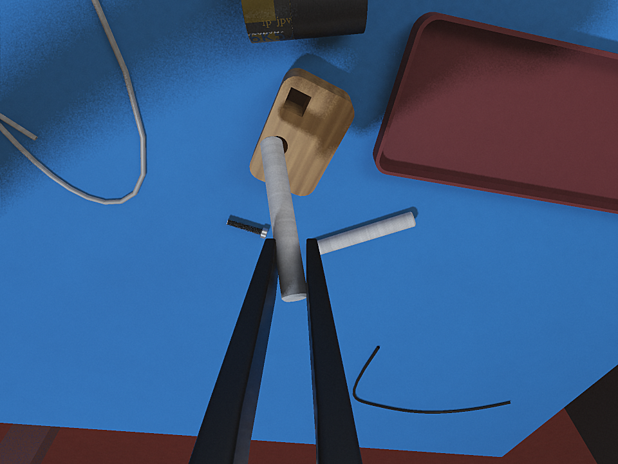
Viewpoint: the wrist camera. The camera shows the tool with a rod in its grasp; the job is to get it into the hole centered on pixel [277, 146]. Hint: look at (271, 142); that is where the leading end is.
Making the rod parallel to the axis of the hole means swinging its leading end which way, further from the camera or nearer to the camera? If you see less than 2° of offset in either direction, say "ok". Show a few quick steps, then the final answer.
Leading end at (271, 142)
50 mm back along its center line: (283, 224)
If it were straight, that would be at (261, 186)
The difference has a component of 41.3 px further from the camera
At about 1.78 px/mm, that's 41.3 / 1.78 = 23.2 mm
Its rear end leans asin(23.2 / 50) = 28° that way, so its leading end points nearer to the camera
=> Further

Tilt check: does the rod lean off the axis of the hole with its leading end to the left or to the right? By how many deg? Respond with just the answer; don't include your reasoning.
17° left

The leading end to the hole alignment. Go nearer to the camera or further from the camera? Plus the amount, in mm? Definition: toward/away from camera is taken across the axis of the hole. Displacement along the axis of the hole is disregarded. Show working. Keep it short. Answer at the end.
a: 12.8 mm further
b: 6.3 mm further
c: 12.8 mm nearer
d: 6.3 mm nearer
Leading end at (271, 142), hole at (277, 146)
Gap along the axis ≈ 26.3 mm
Pushed straight in, it lands at (274, 125)
Its miss has a component of 19.5 px nearer to the camera
Scale that way ≈ 1.52 px/mm
Offset = 19.5 / 1.52 = 12.8 mm
=> a

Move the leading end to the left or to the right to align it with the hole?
Right

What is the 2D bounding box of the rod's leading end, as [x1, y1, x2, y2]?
[262, 136, 280, 147]

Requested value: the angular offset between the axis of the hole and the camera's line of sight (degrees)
23

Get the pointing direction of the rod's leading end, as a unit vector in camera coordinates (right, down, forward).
[-0.17, -0.92, 0.35]

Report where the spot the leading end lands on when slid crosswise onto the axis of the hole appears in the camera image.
(274, 164)
